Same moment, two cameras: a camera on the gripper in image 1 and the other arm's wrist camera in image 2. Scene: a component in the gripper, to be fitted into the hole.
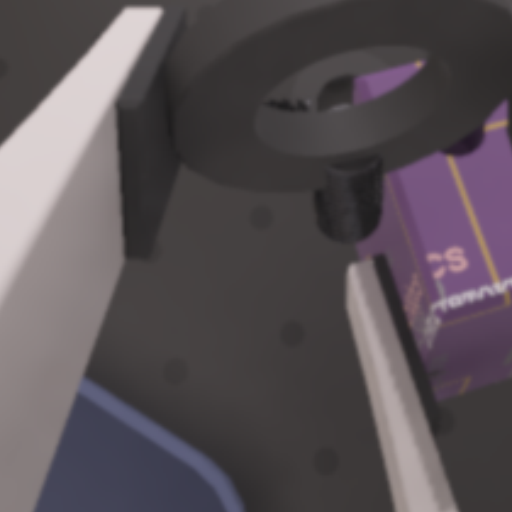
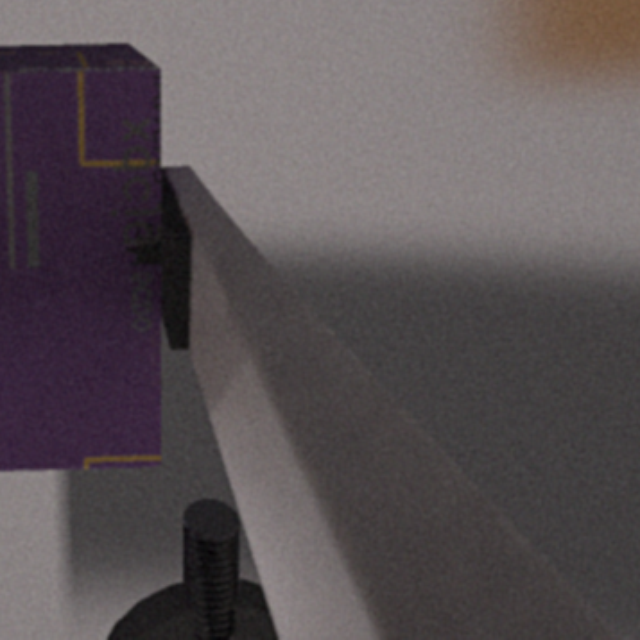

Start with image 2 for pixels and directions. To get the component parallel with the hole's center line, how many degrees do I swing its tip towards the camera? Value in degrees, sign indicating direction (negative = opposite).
-4

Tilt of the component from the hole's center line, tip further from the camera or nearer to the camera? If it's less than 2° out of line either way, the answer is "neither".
nearer

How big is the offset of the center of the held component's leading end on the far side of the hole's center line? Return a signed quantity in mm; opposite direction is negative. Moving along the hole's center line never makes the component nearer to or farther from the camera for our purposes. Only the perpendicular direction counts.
-10.0

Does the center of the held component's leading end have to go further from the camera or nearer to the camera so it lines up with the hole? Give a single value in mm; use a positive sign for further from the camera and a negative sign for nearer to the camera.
10.0

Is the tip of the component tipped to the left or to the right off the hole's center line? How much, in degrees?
left, 1°
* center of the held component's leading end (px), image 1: [348, 211]
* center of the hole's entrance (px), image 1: [454, 126]
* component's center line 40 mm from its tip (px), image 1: [347, 12]
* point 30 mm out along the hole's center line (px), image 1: [485, 10]
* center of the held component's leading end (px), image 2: [211, 517]
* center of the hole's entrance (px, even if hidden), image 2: [69, 378]
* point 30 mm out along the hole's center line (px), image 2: [72, 557]
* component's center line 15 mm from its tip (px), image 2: [210, 607]
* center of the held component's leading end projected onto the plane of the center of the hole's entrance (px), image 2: [212, 421]
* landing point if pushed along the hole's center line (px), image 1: [344, 254]

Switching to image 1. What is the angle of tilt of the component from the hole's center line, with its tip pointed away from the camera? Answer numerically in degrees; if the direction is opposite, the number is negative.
-3
